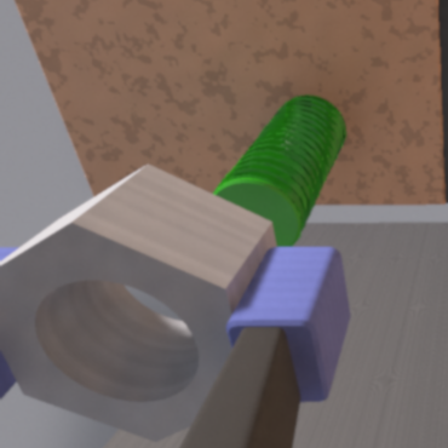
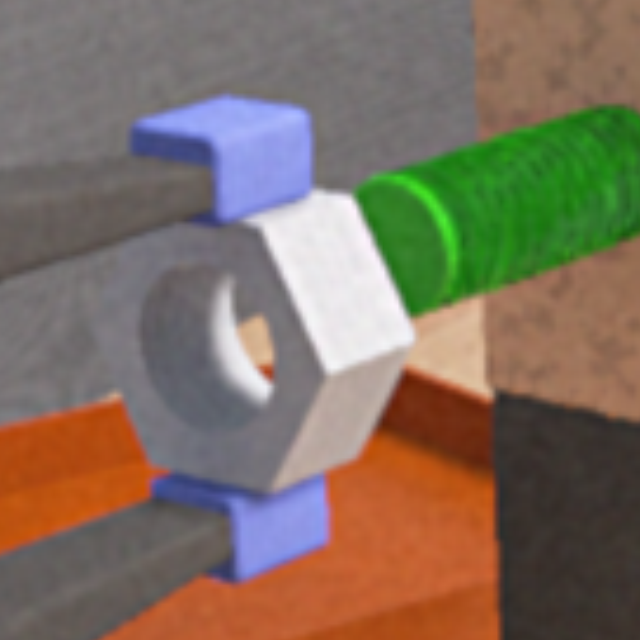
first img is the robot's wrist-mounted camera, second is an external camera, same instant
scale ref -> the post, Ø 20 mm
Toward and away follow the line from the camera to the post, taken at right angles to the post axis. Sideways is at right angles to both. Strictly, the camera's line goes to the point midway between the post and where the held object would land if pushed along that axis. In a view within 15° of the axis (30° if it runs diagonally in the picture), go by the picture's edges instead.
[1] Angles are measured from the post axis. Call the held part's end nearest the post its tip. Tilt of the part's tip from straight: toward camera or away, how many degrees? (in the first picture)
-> Away, 2°
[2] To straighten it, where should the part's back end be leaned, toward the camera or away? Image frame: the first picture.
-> It should be leaned away from the camera.
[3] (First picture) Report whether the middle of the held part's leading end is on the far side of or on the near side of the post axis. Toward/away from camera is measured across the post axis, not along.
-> near side
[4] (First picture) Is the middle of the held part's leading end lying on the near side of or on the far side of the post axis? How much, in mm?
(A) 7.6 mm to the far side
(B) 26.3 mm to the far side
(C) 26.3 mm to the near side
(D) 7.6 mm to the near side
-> D
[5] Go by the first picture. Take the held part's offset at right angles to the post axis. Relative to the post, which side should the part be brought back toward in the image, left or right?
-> Right
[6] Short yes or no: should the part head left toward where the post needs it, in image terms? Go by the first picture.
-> No
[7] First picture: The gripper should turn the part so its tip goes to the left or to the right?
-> So the tip goes to the left.
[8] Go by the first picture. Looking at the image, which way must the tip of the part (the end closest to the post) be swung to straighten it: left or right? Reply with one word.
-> left
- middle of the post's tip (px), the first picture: (254, 220)
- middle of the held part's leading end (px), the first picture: (181, 271)
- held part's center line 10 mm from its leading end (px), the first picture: (147, 311)
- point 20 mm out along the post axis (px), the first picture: (216, 280)
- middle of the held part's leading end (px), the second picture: (295, 316)
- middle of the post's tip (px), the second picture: (393, 248)
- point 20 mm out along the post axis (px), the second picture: (290, 284)
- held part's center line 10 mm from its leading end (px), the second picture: (243, 335)
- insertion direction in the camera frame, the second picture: [0.66, -0.20, 0.72]
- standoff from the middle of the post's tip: 29.4 mm
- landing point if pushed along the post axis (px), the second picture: (448, 261)
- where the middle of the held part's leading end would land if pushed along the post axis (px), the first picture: (246, 181)
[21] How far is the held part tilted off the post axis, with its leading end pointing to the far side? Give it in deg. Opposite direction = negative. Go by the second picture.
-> +3
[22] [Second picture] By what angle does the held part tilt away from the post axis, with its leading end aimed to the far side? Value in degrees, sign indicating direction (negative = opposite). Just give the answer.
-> +3
